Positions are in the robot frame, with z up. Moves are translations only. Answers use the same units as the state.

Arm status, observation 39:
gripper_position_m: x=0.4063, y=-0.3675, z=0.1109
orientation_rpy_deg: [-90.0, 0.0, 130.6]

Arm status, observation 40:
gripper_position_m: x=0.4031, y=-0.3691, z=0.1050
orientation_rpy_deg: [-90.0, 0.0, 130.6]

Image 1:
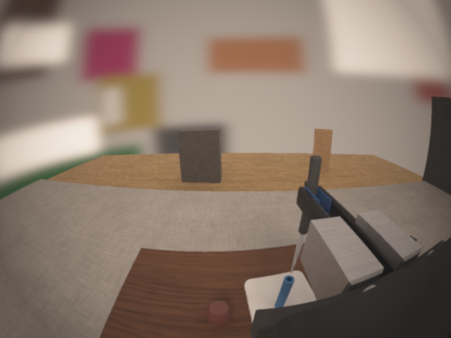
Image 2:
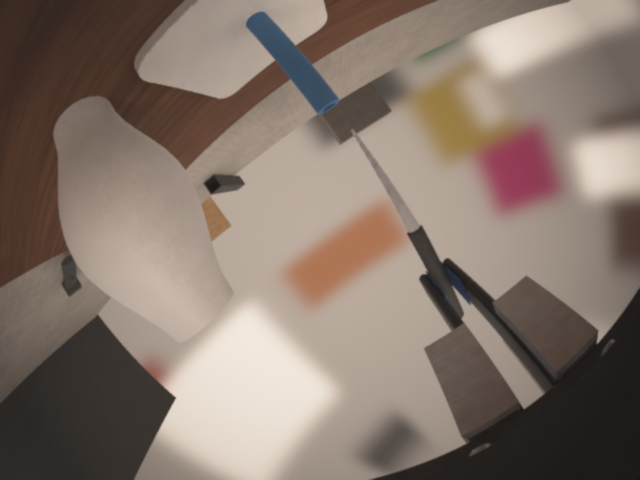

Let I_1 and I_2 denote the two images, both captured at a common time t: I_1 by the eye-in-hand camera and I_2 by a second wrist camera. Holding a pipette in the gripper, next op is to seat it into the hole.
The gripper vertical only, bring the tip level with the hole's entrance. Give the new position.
x=0.4031, y=-0.3691, z=0.0929
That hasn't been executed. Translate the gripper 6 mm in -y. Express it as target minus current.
x=0.0000, y=-0.0060, z=0.0000
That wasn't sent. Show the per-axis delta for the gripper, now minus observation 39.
x=-0.0032, y=-0.0016, z=-0.0059
